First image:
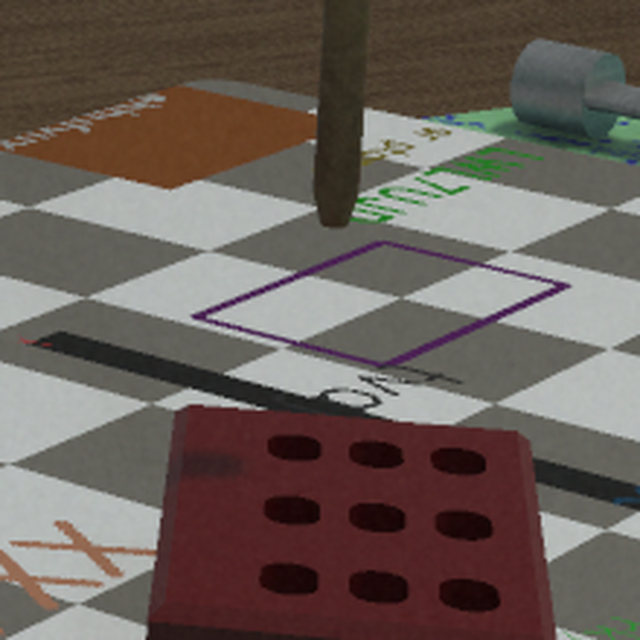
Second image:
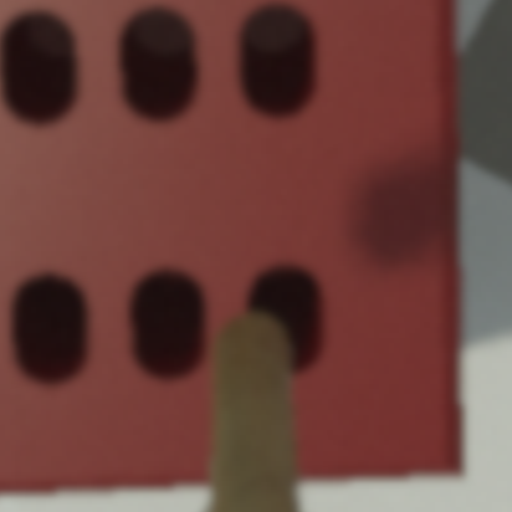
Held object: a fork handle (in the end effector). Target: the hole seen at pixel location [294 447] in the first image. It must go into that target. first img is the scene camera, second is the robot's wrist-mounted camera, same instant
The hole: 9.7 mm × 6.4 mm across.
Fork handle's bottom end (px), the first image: [334, 222]
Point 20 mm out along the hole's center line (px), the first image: [304, 288]
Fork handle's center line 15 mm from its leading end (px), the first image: [341, 98]
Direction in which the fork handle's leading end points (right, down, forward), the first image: [-0.02, 0.98, 0.19]
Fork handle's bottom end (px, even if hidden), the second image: [250, 357]
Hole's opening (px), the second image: [285, 320]
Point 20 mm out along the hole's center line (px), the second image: [291, 385]
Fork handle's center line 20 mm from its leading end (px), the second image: [253, 436]
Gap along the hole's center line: 29.9 mm
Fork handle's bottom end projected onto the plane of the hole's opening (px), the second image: [247, 261]
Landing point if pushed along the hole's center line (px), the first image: [319, 463]

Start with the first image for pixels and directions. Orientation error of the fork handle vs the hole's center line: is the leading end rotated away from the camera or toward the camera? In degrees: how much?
0.0 degrees

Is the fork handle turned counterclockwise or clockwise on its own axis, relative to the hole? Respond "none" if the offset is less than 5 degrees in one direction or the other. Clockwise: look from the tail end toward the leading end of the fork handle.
none

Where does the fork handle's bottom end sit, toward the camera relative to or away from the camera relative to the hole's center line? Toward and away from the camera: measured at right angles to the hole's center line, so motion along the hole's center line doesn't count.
Toward

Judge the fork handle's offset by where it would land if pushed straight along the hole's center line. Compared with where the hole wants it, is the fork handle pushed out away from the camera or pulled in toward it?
Pulled in

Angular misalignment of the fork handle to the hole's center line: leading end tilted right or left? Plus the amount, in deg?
0.0 degrees

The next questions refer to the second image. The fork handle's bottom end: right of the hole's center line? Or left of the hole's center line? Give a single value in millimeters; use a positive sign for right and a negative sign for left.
-3.0
